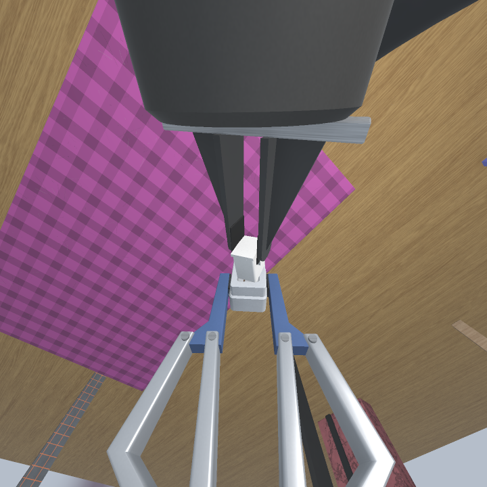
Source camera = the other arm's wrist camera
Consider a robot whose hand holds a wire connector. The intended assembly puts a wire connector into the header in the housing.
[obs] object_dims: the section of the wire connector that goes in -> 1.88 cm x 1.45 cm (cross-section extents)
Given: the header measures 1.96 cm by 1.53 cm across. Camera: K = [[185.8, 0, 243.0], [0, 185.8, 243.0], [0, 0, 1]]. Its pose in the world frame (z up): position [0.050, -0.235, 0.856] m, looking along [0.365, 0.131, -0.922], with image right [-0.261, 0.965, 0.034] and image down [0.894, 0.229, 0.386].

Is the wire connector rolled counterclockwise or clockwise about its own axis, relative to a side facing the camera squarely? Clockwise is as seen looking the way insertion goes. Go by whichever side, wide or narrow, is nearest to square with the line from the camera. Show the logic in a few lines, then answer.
Across its leading end, its midline runs from (242, 268) to (260, 273)
Square to the camera, that would run from (241, 272) to (261, 269)
So it's rolled about 28° clockwise
Answer: clockwise

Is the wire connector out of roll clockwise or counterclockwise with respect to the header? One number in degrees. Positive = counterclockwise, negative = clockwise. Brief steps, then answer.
Across its leading end, its midline runs from (242, 268) to (260, 273)
Matched to the header, that would run from (241, 271) to (261, 270)
So it's rolled about 20° clockwise
Answer: -20

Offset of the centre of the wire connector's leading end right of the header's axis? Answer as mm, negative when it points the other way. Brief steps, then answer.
Leading end at (251, 270), header at (248, 271)
Gap along the axis ≈ 1.1 mm
Pushed straight in, it lands at (251, 271)
Its miss has a component of 2.7 px right
Scale that way ≈ 1.39 px/mm
Offset = 2.7 / 1.39 = 1.9 mm
Answer: 1.9

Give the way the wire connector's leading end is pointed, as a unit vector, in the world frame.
[0.89, 0.38, -0.25]

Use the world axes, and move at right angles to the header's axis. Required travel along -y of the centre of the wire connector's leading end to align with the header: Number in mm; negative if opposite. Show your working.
Move right ≈ -2.0 mm, along [-0.27, 0.96, 0.07]
Move farther from the camera ≈ 0.6 mm, along [-0.28, -0.01, -0.96]
y: -2.0 × 0.96 + 0.6 × -0.01 = -1.9 mm
Answer: 1.9

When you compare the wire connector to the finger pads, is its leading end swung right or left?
right
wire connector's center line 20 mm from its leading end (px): (248, 249)
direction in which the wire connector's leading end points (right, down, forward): [0.12, 0.78, 0.61]
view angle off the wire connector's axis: 44 degrees
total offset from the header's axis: 2.0 mm
